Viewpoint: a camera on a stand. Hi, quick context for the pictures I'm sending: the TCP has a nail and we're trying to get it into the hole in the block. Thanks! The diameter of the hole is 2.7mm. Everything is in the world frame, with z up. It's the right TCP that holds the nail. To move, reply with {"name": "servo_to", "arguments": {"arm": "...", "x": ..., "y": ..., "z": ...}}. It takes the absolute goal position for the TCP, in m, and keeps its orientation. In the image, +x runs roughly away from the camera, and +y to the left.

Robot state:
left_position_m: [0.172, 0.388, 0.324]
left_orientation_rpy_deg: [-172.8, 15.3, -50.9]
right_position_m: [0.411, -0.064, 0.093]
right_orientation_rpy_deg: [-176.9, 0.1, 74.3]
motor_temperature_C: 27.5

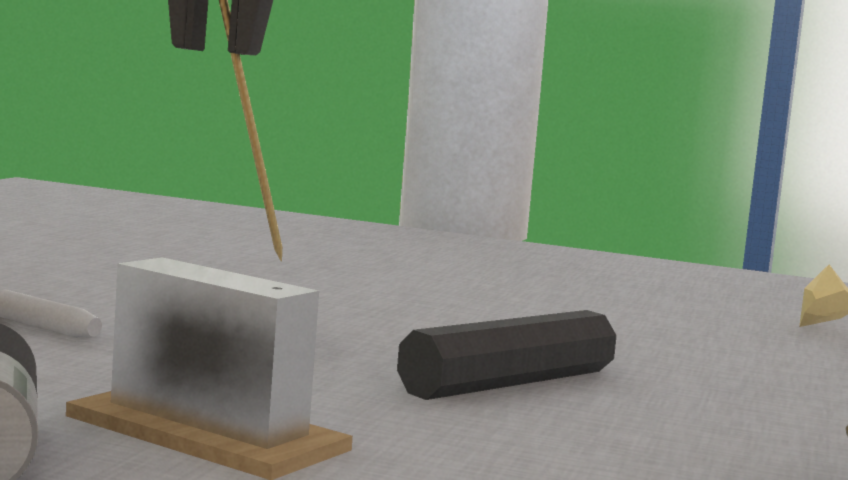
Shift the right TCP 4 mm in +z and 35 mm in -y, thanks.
{"name": "servo_to", "arguments": {"arm": "right", "x": 0.411, "y": -0.099, "z": 0.097}}
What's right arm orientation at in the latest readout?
[-176.9, 0.1, 74.3]
